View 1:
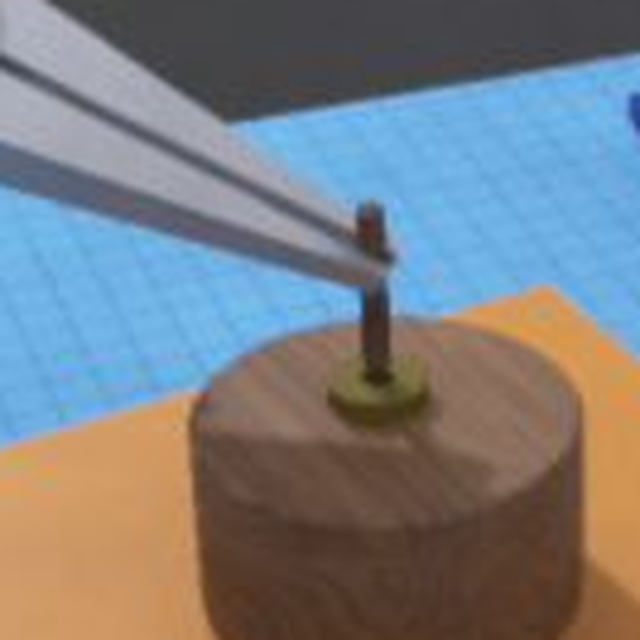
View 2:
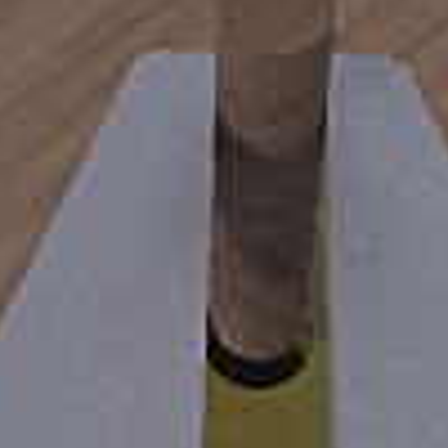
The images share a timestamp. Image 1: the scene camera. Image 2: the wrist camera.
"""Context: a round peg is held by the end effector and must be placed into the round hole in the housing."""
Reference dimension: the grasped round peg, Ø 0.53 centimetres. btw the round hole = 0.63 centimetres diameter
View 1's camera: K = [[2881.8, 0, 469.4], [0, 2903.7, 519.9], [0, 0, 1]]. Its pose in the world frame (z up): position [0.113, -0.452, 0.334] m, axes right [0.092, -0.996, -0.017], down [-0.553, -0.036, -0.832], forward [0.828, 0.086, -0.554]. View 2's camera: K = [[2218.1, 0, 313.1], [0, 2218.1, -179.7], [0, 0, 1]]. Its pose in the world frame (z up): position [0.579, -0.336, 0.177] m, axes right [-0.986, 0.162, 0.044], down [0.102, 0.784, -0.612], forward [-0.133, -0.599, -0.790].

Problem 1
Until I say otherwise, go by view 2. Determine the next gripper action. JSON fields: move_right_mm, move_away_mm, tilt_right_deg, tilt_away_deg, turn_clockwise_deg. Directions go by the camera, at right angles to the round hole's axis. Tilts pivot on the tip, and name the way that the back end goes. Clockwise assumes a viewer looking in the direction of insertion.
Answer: {"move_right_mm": 0.0, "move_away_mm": 0.1, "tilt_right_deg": 0, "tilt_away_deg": 0, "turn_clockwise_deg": 0}
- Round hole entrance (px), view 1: (377, 376)
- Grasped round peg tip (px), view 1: (376, 362)
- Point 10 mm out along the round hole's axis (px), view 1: (375, 329)
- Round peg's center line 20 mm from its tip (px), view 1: (372, 266)
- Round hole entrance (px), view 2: (257, 337)
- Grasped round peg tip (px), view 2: (259, 315)
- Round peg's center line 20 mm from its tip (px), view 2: (269, 135)
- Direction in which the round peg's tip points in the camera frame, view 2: [-0.04, 0.61, 0.79]
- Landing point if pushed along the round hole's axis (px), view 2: (257, 338)
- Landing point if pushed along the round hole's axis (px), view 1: (377, 376)
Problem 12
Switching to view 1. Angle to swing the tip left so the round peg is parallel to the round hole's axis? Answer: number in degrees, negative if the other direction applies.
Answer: 0.0
